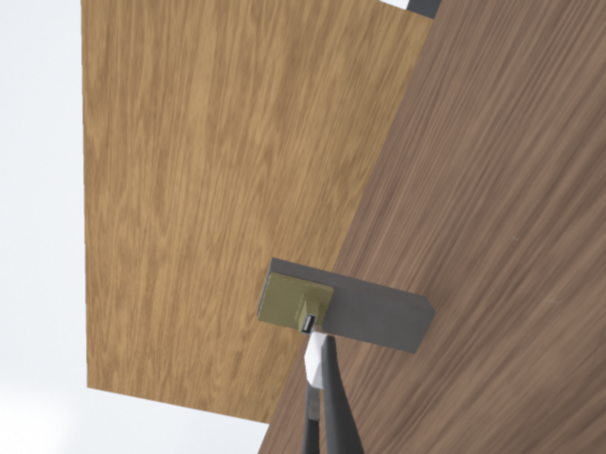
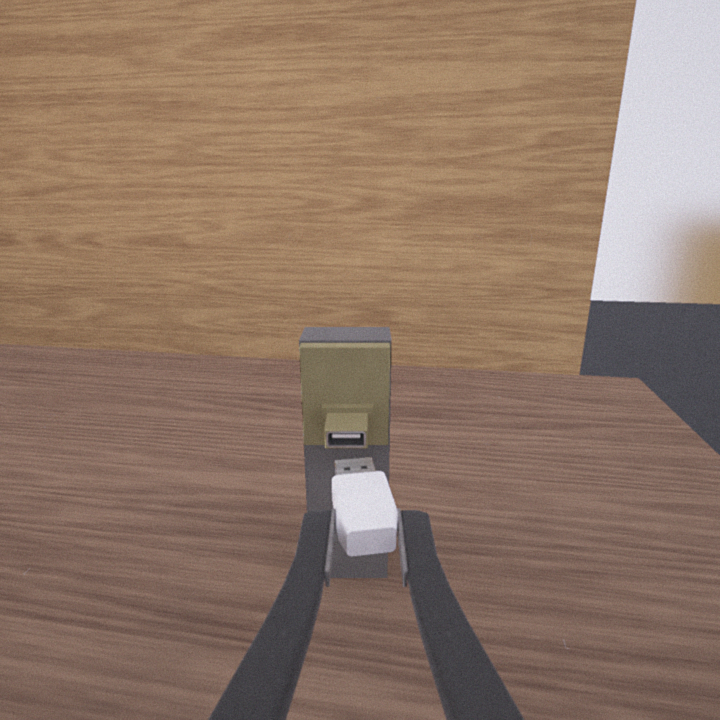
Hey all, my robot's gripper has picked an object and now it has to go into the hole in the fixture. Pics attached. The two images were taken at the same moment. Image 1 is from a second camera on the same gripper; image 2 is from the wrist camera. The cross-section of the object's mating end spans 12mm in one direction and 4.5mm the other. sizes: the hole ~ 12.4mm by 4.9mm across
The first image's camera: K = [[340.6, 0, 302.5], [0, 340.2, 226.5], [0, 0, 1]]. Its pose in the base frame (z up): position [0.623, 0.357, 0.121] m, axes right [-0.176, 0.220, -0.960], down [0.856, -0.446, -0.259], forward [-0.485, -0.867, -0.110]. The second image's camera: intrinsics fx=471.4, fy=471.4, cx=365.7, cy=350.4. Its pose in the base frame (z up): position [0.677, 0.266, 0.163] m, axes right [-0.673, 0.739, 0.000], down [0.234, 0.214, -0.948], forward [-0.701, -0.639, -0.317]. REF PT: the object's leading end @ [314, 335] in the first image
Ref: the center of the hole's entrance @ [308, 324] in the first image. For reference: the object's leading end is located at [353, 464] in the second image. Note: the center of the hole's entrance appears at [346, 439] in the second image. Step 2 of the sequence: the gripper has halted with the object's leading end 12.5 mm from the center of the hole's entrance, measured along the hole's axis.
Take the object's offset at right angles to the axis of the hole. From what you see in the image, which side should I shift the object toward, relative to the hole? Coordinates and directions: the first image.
The left

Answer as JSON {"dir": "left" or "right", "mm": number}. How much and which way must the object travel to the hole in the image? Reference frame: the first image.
{"dir": "left", "mm": 2.9}

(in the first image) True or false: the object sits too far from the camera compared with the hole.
False

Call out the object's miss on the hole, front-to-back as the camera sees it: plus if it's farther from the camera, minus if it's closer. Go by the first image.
-1.9 mm

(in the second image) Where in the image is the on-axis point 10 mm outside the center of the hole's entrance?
[344, 454]

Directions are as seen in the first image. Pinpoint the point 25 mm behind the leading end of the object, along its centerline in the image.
[320, 361]

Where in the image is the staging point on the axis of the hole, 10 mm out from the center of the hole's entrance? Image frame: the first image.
[309, 335]

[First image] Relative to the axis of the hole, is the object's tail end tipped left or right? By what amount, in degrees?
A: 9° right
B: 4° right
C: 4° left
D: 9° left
B

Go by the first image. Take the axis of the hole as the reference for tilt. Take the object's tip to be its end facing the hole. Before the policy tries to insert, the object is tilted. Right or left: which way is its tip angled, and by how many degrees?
Left, 4 degrees

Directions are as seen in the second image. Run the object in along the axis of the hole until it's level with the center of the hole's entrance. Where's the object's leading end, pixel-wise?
[354, 444]

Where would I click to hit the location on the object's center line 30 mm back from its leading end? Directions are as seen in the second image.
[368, 526]

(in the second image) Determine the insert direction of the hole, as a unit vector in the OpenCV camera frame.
[0.00, -0.32, 0.95]

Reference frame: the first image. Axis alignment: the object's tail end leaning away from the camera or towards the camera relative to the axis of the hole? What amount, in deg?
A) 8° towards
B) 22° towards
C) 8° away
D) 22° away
A

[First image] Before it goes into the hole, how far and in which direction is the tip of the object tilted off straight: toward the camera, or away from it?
8° away from the camera

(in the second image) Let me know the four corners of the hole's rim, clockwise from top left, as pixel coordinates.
[327, 433], [364, 433], [364, 445], [328, 445]

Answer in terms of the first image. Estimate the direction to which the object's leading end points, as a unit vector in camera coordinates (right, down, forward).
[-0.07, -0.19, 0.98]

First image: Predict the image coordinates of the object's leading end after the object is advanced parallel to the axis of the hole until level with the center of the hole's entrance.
[313, 321]
